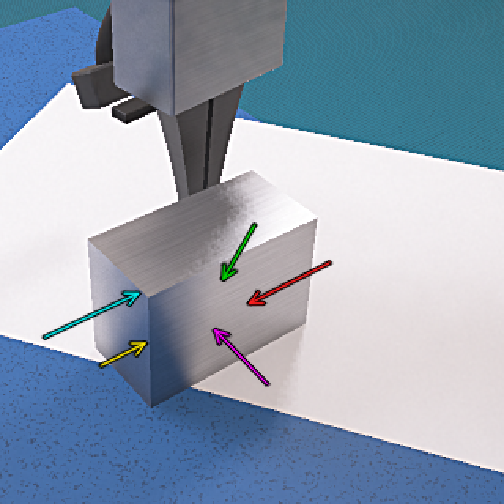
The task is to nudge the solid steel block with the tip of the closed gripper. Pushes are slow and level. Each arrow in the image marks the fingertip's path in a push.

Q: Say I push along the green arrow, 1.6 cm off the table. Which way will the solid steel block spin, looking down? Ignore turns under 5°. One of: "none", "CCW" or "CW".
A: CW
